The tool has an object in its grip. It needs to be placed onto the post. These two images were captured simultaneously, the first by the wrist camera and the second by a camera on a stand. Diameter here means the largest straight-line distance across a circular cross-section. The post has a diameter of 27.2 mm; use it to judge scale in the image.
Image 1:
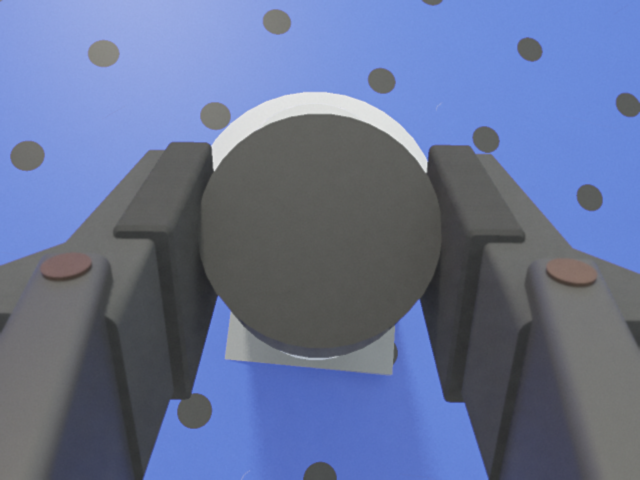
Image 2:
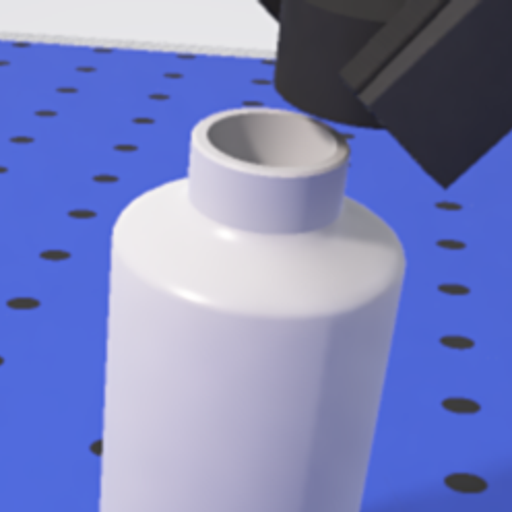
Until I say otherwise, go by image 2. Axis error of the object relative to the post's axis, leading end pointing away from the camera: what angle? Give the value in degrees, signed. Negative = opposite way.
-1
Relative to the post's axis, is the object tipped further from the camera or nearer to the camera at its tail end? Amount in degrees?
further, 1°
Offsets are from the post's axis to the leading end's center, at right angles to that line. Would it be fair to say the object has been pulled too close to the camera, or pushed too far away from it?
pushed
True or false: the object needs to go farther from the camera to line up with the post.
False
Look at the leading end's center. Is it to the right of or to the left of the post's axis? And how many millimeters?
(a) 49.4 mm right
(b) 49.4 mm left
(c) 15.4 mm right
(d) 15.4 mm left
c
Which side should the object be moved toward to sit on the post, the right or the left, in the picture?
left
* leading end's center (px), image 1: (318, 255)
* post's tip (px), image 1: (314, 169)
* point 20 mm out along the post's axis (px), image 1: (313, 120)
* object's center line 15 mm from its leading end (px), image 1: (319, 229)
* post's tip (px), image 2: (271, 139)
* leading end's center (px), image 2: (369, 92)
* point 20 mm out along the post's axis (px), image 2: (285, 22)
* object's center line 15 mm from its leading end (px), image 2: (382, 4)
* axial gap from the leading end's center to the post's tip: 6.9 mm
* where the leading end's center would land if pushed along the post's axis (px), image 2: (363, 130)
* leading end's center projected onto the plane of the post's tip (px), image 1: (318, 264)
